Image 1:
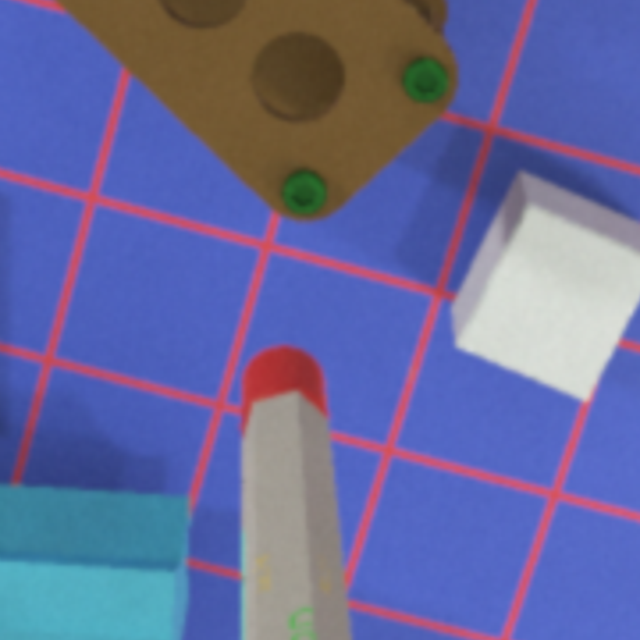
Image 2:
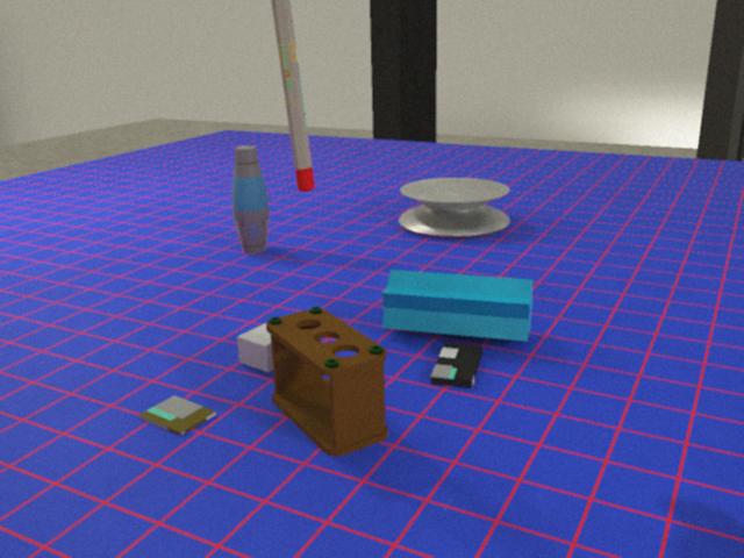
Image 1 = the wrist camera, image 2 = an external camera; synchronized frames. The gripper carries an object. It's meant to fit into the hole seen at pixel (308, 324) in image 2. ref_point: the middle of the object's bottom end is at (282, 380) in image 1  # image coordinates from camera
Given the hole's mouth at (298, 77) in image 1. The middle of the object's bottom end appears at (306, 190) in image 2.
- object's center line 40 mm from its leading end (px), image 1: (293, 593)
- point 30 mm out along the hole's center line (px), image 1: (286, 141)
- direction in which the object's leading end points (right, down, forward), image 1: [-0.09, -0.21, 0.97]
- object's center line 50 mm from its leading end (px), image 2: (292, 87)
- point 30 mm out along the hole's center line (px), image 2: (305, 269)
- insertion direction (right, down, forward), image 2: [0.02, 0.94, 0.35]
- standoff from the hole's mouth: 66.5 mm
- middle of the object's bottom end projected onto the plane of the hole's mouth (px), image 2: (313, 313)
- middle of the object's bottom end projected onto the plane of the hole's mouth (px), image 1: (309, 177)
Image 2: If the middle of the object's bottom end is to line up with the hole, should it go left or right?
left
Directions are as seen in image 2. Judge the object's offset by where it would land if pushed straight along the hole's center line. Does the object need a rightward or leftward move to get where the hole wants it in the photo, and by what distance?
Leftward, 3.0 mm
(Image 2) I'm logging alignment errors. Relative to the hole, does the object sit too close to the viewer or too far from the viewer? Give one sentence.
It sits too far from the viewer.
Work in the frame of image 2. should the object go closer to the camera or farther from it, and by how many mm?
closer to the camera, 14.3 mm
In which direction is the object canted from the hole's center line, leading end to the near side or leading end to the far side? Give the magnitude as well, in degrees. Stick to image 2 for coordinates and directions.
near side, 1 degree
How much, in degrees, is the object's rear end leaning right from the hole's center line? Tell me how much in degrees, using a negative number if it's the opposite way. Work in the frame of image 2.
-4
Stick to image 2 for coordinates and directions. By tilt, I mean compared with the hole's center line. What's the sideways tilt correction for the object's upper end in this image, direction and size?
Right, 4°
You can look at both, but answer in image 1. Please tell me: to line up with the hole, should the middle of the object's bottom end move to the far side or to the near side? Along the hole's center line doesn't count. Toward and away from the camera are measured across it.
near side
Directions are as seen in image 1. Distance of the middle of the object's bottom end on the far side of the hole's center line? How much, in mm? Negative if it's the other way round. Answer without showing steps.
14.2
